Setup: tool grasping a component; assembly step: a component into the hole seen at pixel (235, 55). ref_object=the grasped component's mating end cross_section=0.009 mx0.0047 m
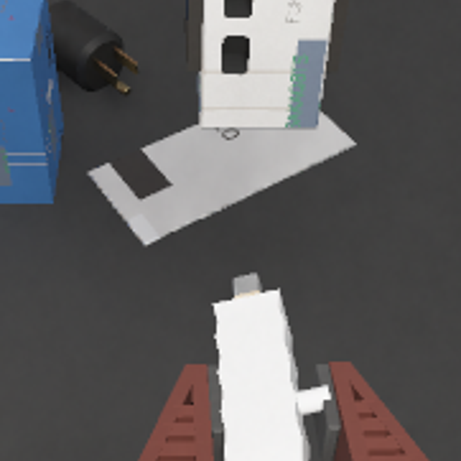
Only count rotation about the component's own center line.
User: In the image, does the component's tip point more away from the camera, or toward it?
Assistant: away
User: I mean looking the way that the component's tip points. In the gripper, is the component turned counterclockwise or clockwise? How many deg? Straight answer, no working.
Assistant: 16° counterclockwise
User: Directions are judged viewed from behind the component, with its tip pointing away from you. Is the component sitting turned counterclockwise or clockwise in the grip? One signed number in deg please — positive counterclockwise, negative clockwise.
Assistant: 16
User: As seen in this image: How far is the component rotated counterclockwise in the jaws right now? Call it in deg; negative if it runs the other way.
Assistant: 16
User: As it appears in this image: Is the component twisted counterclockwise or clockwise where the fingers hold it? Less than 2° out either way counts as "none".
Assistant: counterclockwise
